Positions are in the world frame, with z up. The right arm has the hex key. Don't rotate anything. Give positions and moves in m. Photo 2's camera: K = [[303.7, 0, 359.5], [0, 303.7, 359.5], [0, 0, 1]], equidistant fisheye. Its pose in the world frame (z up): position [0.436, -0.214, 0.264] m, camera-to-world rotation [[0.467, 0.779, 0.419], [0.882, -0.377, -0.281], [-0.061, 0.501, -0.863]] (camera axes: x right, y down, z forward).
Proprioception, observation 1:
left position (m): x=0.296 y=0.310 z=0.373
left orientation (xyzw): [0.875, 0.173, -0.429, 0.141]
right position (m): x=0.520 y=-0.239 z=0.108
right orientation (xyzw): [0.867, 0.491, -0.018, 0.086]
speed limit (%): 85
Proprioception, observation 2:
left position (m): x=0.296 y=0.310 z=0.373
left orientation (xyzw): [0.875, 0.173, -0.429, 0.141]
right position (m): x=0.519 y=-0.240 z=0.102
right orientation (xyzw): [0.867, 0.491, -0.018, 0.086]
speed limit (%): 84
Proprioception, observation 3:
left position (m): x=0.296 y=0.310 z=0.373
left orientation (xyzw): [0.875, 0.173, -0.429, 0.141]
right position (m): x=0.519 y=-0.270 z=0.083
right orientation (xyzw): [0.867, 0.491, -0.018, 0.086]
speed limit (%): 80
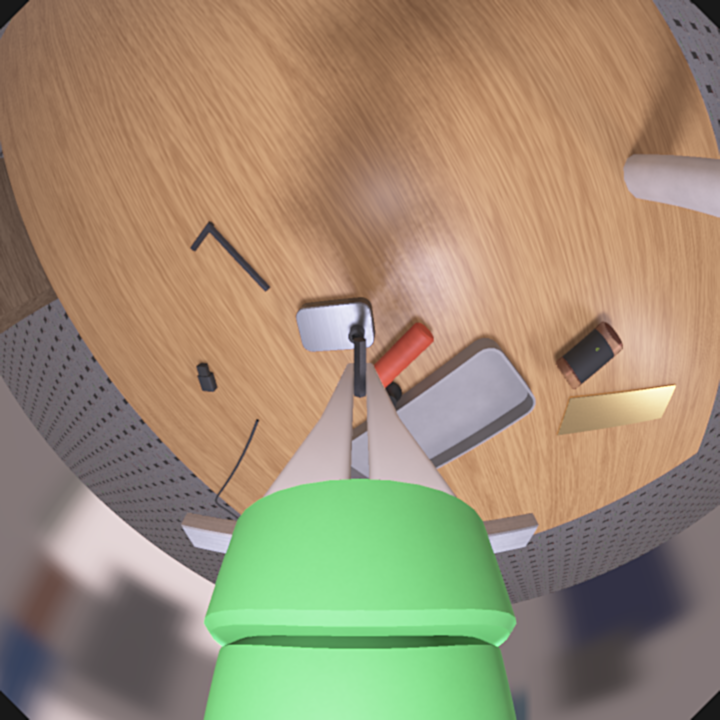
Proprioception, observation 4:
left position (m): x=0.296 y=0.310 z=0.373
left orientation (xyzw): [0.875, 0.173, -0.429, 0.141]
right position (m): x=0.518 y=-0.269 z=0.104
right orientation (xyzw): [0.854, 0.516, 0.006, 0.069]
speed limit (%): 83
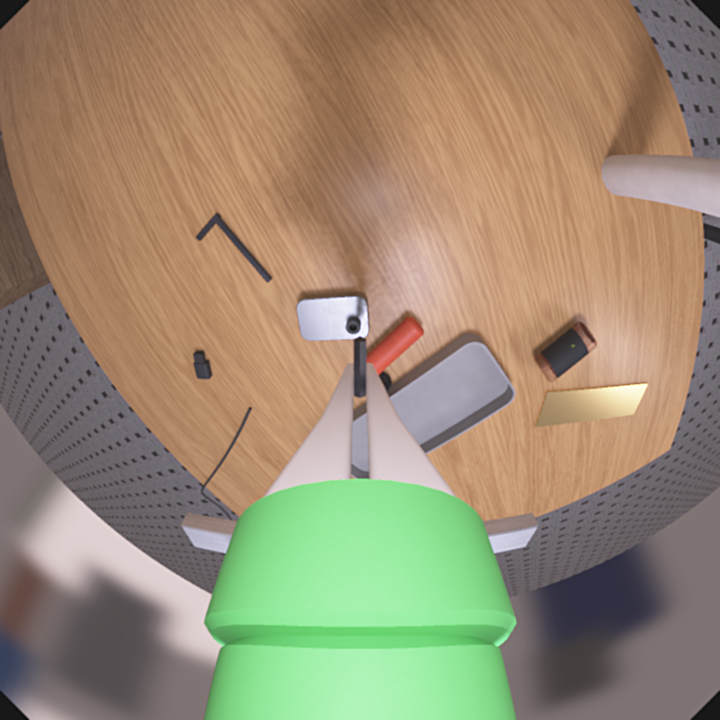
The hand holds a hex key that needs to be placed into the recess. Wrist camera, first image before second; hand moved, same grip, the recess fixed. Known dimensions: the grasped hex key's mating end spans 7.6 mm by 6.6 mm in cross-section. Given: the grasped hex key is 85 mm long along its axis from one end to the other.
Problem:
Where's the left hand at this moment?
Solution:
x=0.296 y=0.310 z=0.373

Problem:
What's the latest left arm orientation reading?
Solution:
[0.875, 0.173, -0.429, 0.141]

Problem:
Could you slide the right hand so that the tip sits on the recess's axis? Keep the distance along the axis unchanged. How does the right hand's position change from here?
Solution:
x=-0.003 y=-0.007 z=0.000

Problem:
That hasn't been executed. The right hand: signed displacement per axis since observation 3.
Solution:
x=-0.001 y=0.001 z=0.021
